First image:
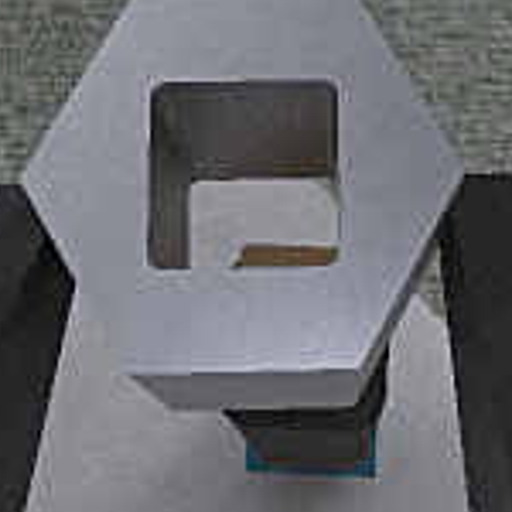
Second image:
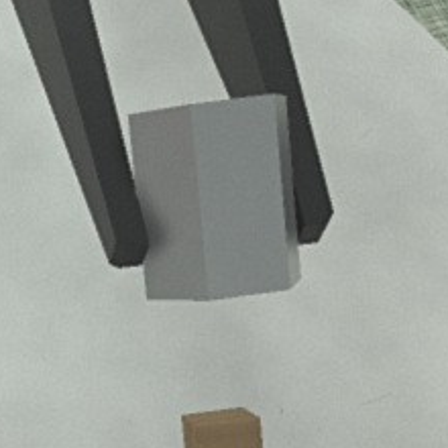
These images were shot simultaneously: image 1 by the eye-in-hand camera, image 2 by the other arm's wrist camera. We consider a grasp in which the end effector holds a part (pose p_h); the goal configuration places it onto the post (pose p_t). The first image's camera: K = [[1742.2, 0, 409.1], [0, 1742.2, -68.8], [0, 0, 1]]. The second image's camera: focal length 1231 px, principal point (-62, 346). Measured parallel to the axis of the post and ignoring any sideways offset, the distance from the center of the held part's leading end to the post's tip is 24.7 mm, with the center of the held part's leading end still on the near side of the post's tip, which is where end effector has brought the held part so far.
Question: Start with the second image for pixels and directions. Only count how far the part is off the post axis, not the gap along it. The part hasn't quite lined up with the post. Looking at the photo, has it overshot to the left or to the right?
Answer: It has overshot to the right.
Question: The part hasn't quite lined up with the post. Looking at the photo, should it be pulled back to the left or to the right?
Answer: It should be pulled back to the left.
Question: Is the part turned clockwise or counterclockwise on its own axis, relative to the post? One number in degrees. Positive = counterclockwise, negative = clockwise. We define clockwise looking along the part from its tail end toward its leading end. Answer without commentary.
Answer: 4
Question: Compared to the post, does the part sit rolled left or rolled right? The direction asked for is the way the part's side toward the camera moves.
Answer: Right
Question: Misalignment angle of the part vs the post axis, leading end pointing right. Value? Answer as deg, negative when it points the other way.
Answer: 0
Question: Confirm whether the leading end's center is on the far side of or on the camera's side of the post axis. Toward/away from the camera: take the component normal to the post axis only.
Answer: Camera's side
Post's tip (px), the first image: (298, 308)
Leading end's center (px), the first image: (263, 253)
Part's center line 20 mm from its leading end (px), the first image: (253, 212)
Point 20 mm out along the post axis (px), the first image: (294, 281)
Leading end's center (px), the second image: (224, 290)
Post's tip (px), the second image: (219, 416)
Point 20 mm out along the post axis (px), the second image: (210, 315)
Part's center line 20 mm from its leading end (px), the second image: (214, 186)
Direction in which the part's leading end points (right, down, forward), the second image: [0.12, 0.98, 0.13]
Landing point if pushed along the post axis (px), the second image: (236, 416)
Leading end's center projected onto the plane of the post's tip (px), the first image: (272, 291)
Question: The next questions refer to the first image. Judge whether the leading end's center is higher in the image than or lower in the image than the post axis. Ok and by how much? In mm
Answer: 1.8 mm higher
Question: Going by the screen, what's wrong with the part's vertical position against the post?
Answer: It's high
